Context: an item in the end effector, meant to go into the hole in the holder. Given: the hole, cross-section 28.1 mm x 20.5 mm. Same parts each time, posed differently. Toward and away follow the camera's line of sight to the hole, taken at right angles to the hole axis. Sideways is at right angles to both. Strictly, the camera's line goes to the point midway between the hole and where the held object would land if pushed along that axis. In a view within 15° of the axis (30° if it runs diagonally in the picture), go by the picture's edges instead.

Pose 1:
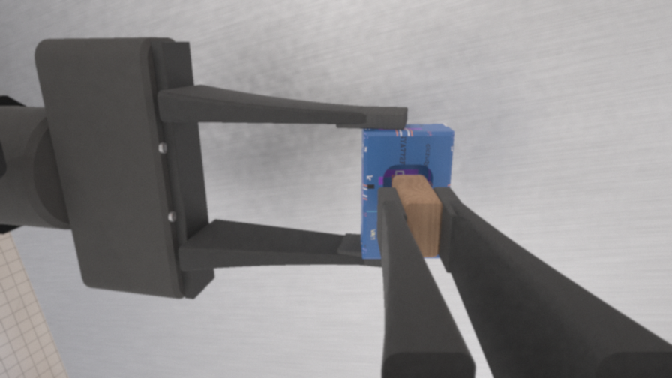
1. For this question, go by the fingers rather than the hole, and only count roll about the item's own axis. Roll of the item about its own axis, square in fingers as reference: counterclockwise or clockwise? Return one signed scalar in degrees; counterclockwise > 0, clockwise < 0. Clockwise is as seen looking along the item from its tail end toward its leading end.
0
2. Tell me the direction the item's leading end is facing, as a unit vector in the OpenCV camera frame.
[0.01, -0.31, 0.95]

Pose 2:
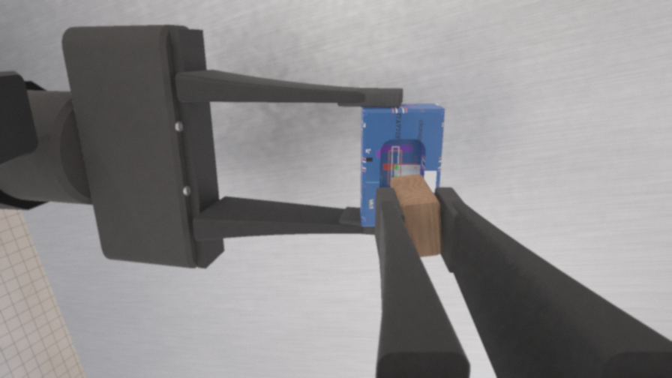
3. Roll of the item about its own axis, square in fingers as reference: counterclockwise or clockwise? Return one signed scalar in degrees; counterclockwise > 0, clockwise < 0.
7
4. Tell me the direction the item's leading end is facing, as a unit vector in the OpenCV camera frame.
[0.01, -0.31, 0.95]

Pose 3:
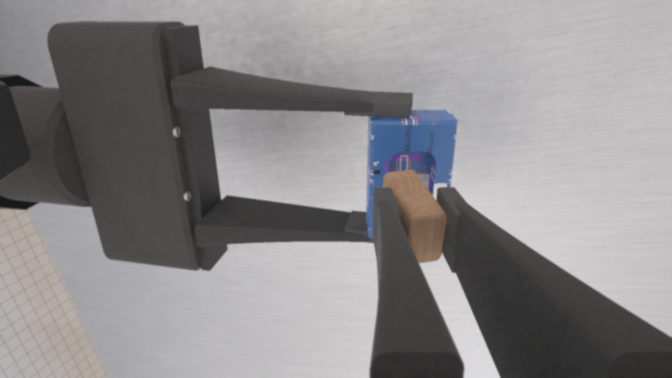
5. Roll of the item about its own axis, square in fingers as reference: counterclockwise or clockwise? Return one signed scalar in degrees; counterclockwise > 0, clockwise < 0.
-1
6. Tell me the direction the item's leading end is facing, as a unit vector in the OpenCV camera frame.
[-0.21, -0.53, 0.82]

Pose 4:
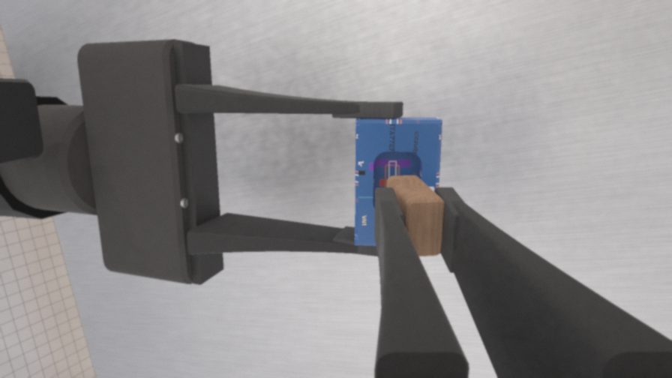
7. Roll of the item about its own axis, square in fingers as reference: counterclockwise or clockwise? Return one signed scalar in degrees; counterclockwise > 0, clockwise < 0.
0
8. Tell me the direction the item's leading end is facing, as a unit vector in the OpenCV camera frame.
[-0.11, -0.29, 0.95]

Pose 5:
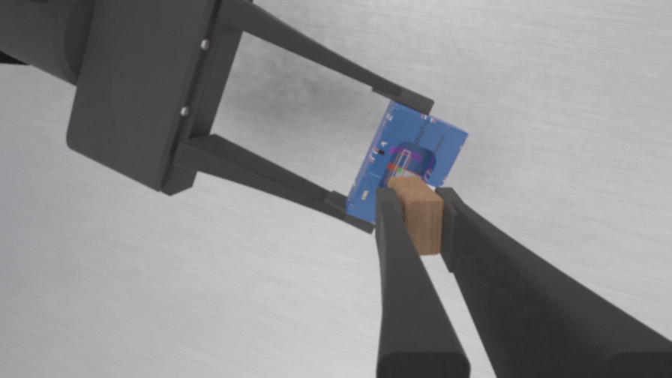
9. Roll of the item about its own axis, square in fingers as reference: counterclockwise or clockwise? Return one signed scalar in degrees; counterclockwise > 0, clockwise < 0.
0
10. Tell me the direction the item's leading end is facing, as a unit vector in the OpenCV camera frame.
[-0.08, -0.27, 0.96]

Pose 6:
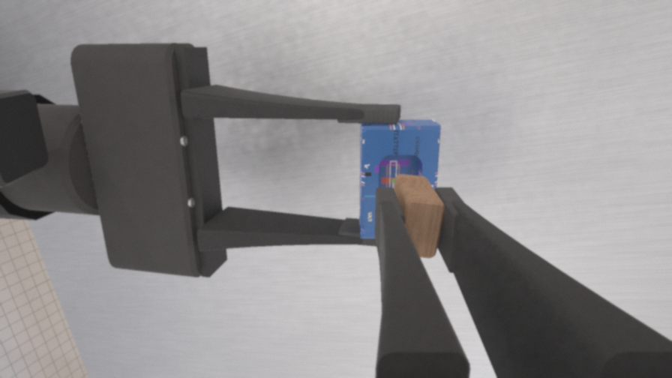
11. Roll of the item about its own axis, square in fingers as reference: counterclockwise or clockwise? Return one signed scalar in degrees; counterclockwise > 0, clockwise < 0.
-7
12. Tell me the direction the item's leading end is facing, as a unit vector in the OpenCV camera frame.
[0.01, -0.31, 0.95]

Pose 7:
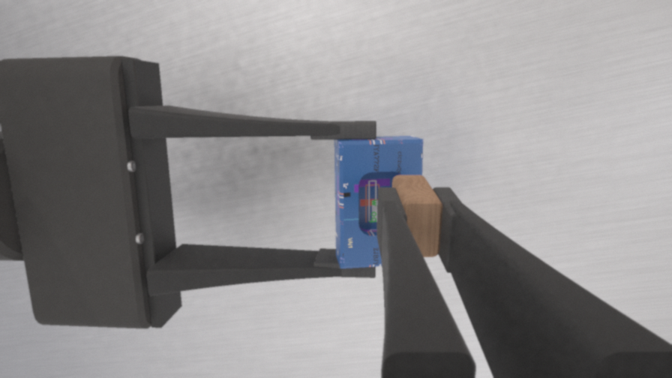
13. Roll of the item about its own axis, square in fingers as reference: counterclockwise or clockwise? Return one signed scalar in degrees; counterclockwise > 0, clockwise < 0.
0
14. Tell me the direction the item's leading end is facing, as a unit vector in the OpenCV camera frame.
[0.01, -0.31, 0.95]

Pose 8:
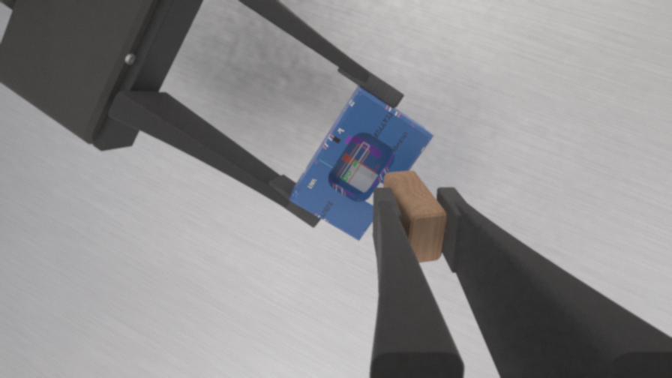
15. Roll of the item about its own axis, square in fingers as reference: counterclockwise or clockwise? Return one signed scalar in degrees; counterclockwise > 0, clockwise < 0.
-1
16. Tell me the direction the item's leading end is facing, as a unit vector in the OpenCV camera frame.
[-0.20, -0.50, 0.84]
